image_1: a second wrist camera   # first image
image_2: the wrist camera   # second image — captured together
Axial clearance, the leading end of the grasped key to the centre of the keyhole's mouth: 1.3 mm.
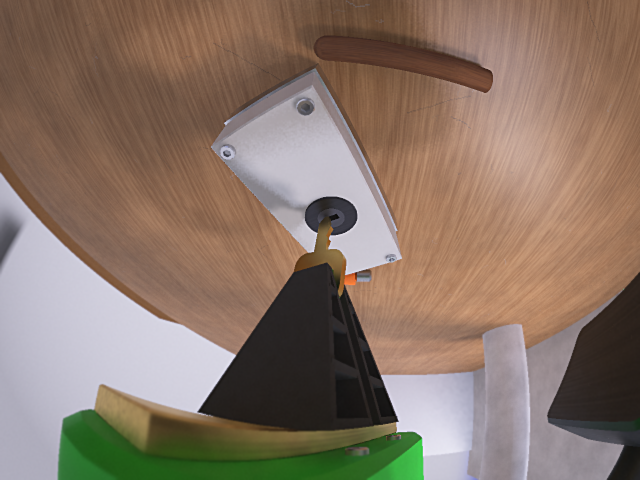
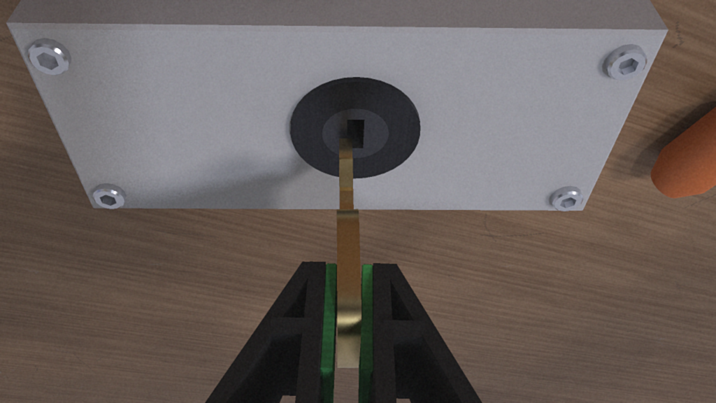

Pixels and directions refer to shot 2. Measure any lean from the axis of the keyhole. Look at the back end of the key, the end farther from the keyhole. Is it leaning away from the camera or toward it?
Away

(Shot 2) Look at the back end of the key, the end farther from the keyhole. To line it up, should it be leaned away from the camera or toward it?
Toward it

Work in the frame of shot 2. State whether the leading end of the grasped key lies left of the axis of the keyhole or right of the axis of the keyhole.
left

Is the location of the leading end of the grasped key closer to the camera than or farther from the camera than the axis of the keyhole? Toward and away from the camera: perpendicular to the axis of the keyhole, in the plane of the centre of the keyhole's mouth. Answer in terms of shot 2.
farther

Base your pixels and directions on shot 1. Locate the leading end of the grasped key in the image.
[327, 218]

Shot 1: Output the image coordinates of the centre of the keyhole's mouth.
[331, 218]

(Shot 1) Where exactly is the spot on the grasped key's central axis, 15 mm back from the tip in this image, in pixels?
[323, 245]

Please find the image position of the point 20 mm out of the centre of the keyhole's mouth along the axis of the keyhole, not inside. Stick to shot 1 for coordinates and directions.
[332, 253]

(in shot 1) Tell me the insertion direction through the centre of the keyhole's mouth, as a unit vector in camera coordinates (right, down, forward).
[0.01, -0.77, 0.64]

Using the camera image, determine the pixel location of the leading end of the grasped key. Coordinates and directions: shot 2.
[345, 141]

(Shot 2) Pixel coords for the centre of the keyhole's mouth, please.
[355, 134]

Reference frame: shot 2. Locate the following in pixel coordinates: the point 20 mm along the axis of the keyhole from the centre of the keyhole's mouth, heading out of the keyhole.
[356, 216]

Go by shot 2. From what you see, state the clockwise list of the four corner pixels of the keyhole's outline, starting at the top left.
[347, 119], [364, 119], [363, 148], [346, 148]

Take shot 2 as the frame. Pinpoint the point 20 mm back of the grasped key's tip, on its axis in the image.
[346, 236]

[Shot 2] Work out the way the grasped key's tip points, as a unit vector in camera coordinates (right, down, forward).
[-0.02, -0.85, 0.52]

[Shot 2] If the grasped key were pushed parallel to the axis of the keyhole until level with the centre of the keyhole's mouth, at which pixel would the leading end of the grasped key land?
[345, 137]

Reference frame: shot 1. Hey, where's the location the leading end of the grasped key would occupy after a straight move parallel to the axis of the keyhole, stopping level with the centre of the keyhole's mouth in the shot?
[327, 216]

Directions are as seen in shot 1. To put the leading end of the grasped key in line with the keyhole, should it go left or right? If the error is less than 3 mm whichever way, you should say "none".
none

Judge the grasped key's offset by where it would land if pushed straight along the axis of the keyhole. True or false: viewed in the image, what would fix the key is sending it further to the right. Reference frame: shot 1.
True
